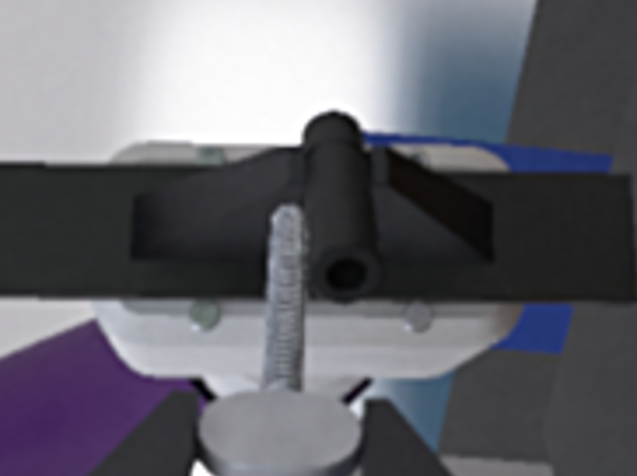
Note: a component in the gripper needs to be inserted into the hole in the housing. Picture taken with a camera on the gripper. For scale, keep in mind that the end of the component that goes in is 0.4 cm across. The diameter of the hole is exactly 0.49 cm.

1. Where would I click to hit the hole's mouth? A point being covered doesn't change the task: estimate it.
(346, 276)
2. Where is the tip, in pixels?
(290, 219)
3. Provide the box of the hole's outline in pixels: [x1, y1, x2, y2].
[325, 258, 368, 293]
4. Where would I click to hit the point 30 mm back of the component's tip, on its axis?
(281, 394)
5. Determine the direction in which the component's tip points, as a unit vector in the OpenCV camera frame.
[-0.02, -0.40, 0.91]
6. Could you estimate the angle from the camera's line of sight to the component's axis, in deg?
32°
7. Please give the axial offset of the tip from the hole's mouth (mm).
0.2 mm
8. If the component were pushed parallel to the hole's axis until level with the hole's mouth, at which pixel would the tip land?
(290, 218)
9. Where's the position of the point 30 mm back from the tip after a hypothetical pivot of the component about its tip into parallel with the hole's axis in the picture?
(298, 397)
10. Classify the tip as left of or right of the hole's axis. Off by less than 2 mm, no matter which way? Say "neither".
Left
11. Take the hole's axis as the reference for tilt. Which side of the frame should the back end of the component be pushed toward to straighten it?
Right
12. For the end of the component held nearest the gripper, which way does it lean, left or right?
left
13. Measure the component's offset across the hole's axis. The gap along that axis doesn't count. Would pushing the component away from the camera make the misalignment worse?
No
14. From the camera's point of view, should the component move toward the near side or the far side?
Toward the far side.
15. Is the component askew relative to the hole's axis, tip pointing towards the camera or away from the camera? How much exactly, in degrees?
Away, 1°
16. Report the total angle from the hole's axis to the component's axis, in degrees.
3°
